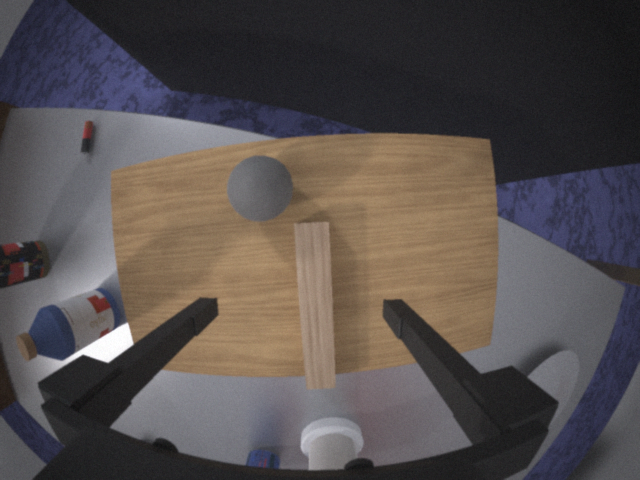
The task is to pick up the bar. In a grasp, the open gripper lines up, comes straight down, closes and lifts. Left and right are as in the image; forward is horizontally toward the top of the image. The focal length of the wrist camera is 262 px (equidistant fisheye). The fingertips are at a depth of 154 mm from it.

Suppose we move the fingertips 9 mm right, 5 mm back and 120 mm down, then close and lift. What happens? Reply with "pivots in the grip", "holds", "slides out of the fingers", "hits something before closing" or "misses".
holds

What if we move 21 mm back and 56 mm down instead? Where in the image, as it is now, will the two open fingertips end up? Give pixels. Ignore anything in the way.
(243, 309) and (364, 309)

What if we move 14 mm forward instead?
(216, 284) and (383, 285)
